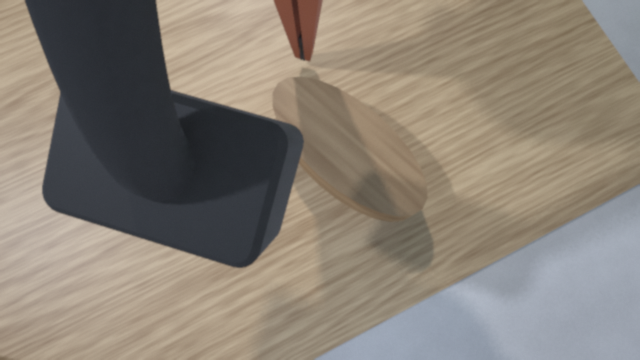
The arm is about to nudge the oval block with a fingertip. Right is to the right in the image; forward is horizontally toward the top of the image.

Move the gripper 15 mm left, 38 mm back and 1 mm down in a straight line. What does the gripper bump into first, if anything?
The oval block
